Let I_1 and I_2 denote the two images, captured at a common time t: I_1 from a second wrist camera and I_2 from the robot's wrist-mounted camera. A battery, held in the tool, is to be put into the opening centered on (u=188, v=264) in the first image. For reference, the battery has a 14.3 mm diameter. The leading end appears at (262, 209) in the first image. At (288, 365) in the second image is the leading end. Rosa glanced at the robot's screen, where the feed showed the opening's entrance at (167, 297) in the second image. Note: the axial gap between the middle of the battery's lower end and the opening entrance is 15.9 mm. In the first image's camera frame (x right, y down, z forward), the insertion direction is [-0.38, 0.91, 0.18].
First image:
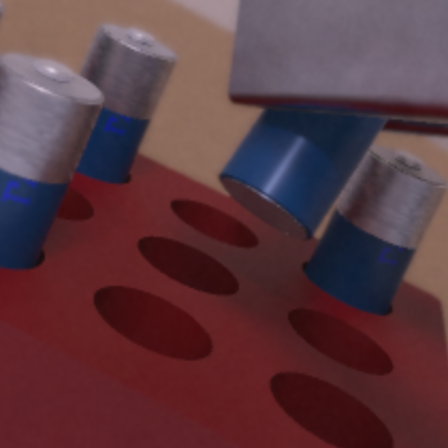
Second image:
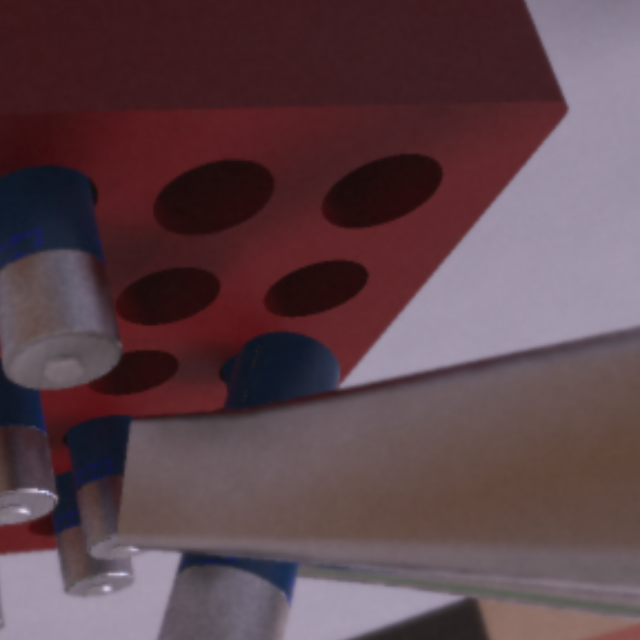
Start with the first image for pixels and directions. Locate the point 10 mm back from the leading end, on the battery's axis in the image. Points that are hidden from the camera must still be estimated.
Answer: (304, 146)
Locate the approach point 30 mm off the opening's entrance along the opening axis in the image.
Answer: (273, 77)
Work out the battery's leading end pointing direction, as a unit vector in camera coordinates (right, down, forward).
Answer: [-0.57, 0.78, -0.26]
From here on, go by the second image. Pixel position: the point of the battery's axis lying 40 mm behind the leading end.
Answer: (228, 606)
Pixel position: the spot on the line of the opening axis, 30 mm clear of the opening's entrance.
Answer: (208, 483)
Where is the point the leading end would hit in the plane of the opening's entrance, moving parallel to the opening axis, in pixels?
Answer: (263, 269)
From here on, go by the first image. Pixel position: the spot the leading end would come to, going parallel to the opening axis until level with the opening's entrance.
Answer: (213, 315)
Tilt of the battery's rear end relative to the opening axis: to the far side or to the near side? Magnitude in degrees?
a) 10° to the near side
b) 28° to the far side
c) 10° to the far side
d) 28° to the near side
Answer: b
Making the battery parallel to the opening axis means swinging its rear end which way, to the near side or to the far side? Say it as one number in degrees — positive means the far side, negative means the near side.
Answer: -28
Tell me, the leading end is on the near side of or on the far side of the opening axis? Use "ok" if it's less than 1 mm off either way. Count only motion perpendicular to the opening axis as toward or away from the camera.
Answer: near side
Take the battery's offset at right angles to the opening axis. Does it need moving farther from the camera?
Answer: Yes.
